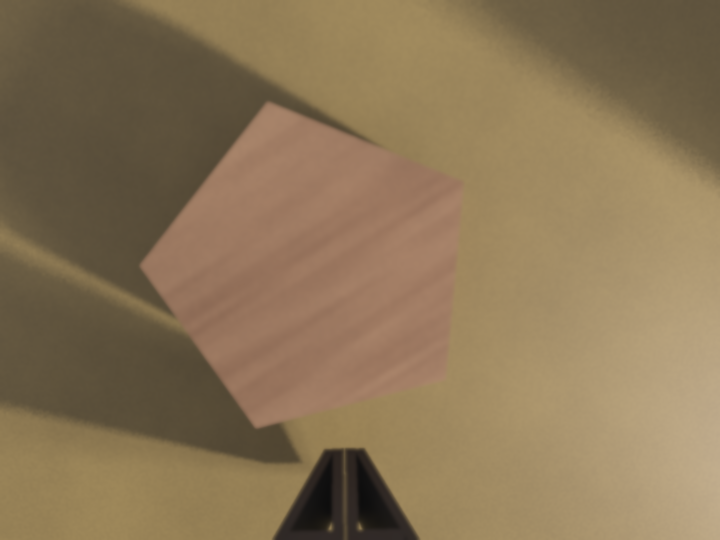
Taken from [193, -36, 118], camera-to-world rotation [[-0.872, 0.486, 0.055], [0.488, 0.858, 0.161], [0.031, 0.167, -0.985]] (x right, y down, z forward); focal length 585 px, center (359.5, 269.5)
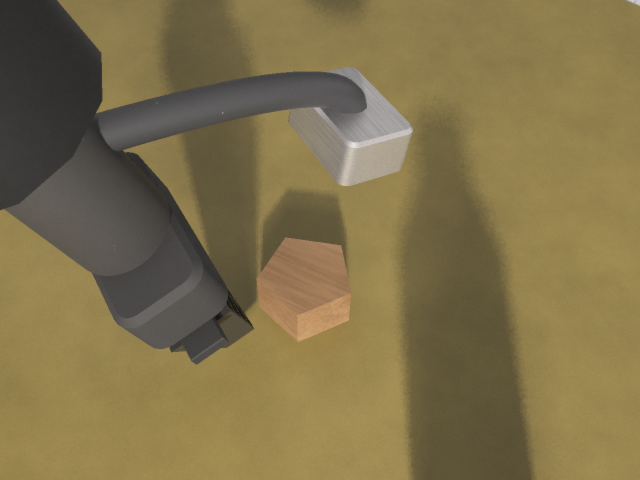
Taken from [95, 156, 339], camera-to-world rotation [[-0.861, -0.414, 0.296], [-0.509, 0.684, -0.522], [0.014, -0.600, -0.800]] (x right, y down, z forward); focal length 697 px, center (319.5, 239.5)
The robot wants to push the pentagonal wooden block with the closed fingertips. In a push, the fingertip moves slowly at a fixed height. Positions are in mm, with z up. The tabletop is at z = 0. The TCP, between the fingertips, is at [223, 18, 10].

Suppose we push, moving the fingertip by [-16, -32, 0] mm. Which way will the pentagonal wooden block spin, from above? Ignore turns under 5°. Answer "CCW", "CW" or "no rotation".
no rotation

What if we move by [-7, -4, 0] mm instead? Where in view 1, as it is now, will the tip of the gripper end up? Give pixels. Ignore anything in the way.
[366, 446]
